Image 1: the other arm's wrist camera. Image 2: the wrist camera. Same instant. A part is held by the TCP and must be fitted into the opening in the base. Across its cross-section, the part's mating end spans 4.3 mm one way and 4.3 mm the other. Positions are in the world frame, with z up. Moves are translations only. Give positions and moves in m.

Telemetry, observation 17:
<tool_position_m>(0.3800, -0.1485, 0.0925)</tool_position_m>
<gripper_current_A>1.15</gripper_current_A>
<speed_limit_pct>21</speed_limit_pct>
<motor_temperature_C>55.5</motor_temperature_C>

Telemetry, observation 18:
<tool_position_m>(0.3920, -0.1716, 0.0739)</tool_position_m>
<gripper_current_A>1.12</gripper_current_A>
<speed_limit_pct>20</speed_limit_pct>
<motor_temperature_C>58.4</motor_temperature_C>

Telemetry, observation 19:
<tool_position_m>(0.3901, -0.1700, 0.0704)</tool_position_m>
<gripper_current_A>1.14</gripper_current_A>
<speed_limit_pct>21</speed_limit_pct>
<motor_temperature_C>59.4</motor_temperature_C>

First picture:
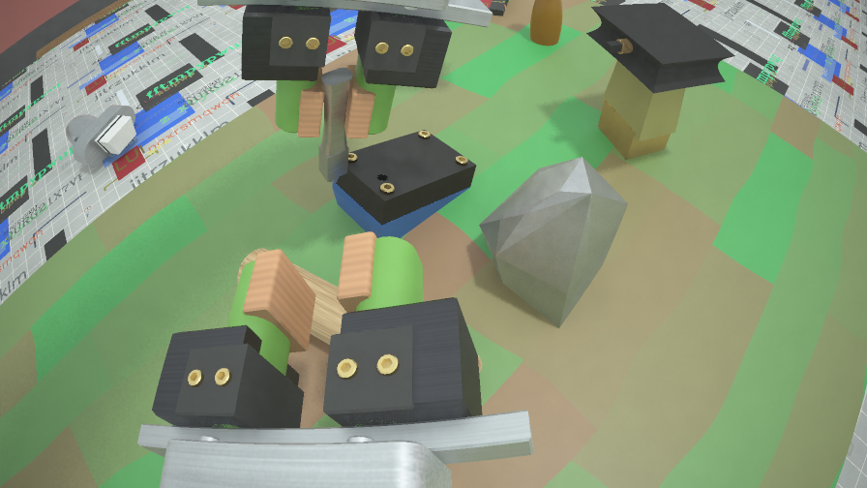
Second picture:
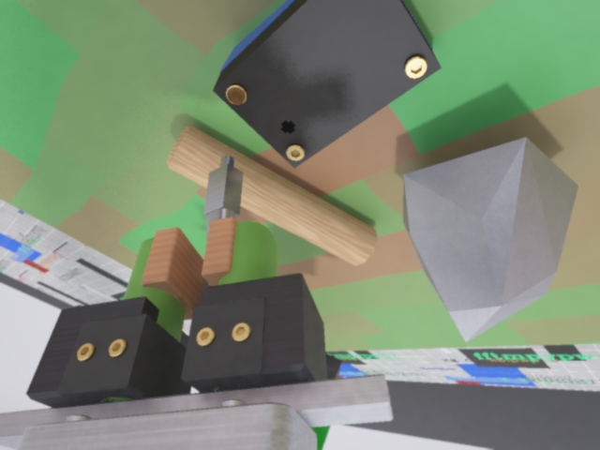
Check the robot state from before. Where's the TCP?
(0.3901, -0.1700, 0.0704)
